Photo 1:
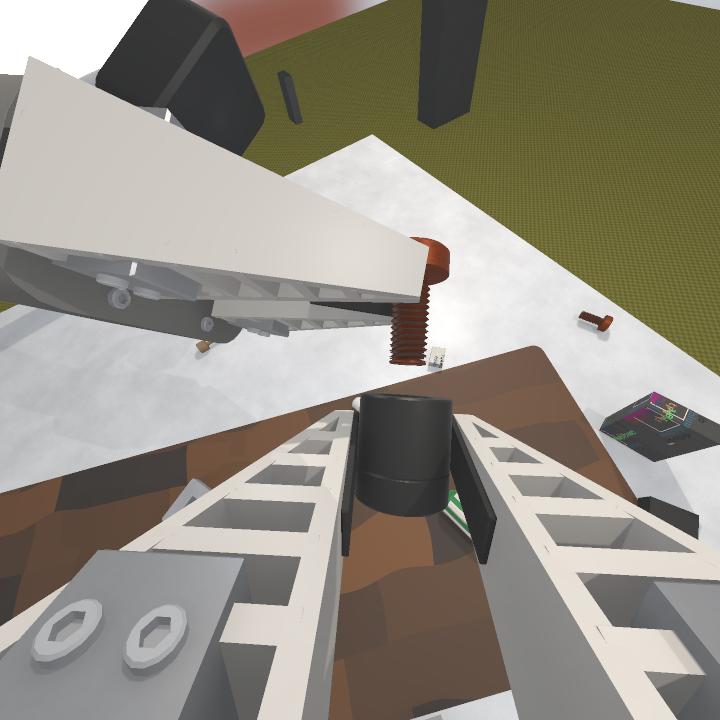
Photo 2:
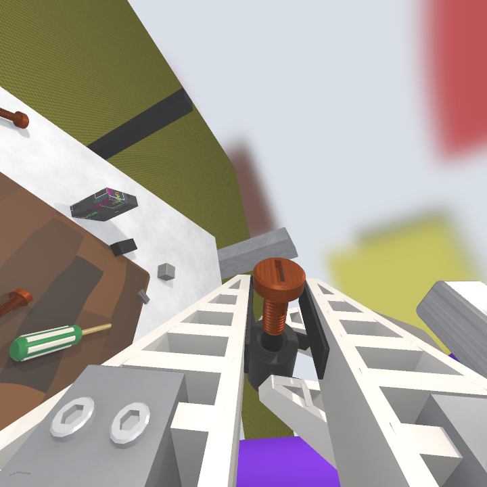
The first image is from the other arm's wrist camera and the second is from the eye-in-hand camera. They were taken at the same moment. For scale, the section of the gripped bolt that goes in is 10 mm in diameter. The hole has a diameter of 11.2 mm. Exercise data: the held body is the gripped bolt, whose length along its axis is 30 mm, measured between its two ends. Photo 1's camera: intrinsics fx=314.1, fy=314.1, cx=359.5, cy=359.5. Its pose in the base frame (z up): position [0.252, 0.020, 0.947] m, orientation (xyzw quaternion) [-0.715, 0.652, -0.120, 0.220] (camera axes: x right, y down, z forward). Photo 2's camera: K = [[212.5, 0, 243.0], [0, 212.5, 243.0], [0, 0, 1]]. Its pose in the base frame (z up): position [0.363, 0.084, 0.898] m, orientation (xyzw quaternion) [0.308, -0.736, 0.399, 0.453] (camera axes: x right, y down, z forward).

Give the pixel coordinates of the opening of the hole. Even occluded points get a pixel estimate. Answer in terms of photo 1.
(405, 396)
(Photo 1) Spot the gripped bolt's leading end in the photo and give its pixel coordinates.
(407, 364)
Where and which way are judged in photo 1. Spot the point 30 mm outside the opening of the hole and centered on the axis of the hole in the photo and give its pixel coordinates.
(411, 282)
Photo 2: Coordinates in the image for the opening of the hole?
(272, 338)
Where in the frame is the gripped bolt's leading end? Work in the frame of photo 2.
(273, 326)
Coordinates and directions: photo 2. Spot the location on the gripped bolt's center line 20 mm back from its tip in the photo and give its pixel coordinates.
(277, 291)
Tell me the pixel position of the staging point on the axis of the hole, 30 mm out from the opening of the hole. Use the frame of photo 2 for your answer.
(277, 287)
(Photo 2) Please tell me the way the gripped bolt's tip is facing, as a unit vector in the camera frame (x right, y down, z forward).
[0.00, 0.87, 0.49]
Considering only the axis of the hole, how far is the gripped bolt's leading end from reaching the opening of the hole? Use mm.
8.2 mm
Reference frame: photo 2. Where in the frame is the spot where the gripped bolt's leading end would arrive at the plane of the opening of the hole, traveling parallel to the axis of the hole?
(271, 338)
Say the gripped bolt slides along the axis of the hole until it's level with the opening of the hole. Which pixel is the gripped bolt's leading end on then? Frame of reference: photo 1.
(405, 396)
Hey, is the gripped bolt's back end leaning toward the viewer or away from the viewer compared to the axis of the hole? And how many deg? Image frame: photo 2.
0°
